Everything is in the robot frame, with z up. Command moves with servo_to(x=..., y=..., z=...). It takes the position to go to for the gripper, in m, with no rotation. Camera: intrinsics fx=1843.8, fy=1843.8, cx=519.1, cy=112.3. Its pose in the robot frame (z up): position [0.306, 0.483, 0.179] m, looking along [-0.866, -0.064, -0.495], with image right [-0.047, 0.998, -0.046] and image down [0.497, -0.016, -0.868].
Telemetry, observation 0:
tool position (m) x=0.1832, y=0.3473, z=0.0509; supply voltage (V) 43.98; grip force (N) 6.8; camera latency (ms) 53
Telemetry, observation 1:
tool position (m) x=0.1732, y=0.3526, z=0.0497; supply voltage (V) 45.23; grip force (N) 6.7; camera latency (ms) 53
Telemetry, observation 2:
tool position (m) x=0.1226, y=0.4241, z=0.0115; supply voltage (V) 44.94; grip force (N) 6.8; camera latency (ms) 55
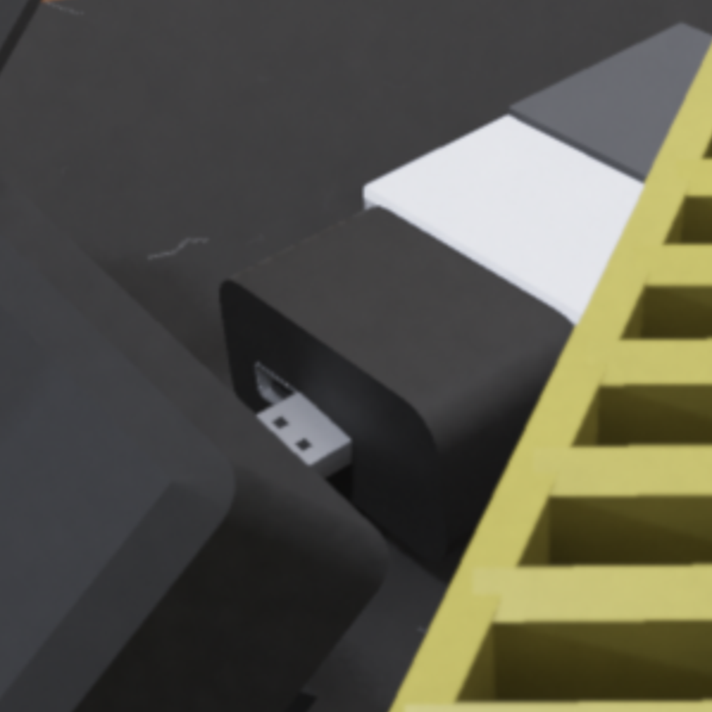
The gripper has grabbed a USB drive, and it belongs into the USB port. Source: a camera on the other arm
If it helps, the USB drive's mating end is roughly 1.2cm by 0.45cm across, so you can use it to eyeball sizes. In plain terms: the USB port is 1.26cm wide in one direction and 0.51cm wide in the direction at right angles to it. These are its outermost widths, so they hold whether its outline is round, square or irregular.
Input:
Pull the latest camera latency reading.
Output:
55 ms
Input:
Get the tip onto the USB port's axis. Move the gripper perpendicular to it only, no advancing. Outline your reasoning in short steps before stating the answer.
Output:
Now at x=0.1226, y=0.4241, z=0.0115
Move by x=-0.0070, y=-0.0070, z=-0.0007
x: 0.1226 - 0.0070 = 0.1156
y: 0.4241 - 0.0070 = 0.4171
z: 0.0115 - 0.0007 = 0.0108
Answer: servo_to(x=0.1156, y=0.4171, z=0.0108)
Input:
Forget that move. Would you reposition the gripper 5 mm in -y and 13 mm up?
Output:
servo_to(x=0.1226, y=0.4191, z=0.0245)
